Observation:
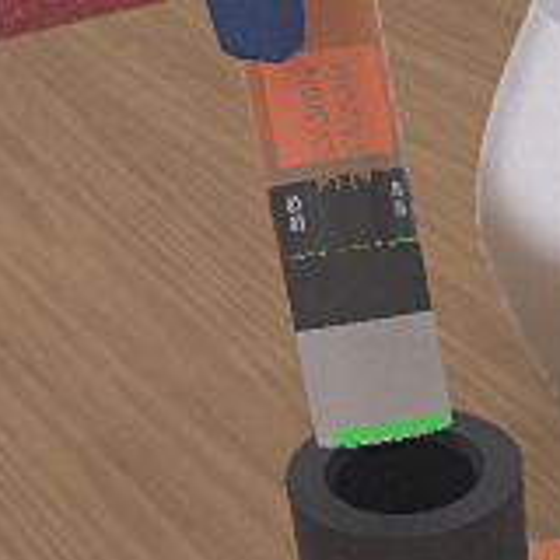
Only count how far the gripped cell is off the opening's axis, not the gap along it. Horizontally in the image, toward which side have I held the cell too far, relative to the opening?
The left.
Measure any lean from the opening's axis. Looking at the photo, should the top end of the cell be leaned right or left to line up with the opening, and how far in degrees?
Right, 4.2°
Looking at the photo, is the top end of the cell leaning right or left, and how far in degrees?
Left, 4.2°
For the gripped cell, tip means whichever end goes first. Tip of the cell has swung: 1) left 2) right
2
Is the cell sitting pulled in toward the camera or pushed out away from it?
Pushed out away from the camera, 1.8 mm.
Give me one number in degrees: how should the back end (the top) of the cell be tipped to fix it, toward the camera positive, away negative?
+27.4°
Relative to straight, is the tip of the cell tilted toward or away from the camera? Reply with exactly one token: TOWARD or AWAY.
TOWARD
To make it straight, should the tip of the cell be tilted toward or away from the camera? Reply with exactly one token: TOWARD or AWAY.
AWAY
